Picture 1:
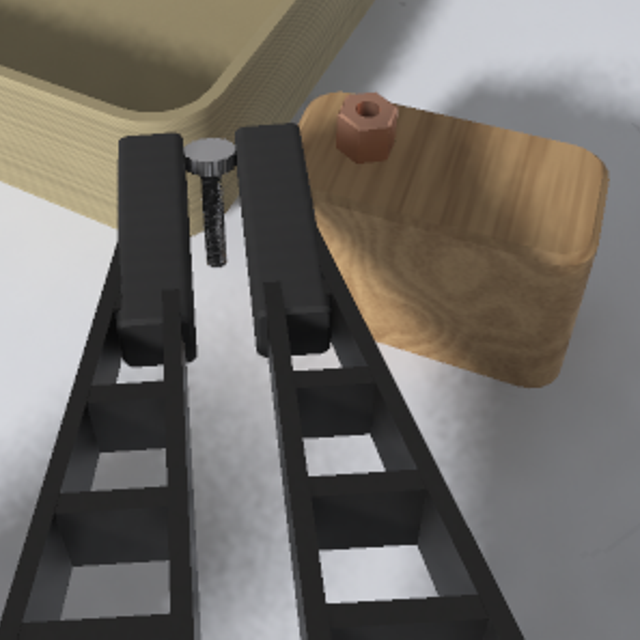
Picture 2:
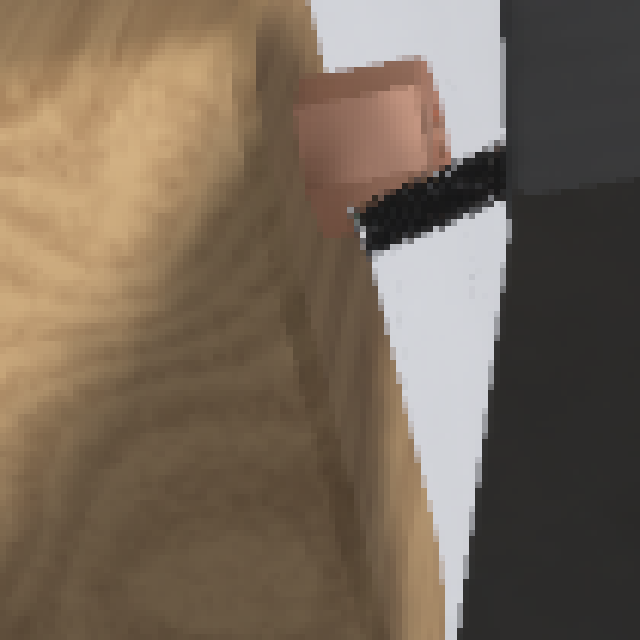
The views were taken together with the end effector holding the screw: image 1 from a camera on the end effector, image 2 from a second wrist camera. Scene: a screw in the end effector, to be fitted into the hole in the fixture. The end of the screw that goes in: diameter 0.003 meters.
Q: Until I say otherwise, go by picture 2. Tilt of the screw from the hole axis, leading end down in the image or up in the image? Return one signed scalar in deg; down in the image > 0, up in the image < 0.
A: +13
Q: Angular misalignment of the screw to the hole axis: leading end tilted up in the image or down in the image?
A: Down
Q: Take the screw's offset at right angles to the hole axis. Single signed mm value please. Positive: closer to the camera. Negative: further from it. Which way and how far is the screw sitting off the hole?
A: 40
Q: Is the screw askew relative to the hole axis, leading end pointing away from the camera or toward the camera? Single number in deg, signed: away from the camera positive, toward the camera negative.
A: -12
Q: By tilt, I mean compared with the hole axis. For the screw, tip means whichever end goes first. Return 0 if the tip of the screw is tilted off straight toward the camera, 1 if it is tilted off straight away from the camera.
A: 0
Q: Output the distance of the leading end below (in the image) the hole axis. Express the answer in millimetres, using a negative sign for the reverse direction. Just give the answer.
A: +4
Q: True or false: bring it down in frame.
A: False
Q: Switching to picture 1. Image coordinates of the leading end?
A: [216, 262]
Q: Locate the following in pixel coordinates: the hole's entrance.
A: [368, 109]
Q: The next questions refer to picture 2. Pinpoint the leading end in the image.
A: [357, 234]
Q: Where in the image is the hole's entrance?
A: [438, 134]
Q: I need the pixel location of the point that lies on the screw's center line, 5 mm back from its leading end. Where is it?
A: [455, 191]
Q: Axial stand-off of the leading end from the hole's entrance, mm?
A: 1 mm
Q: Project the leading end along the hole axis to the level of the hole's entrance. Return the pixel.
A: [346, 236]
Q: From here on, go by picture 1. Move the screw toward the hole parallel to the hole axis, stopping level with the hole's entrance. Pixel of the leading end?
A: [216, 265]
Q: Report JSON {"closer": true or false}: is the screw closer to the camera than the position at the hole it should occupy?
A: {"closer": true}
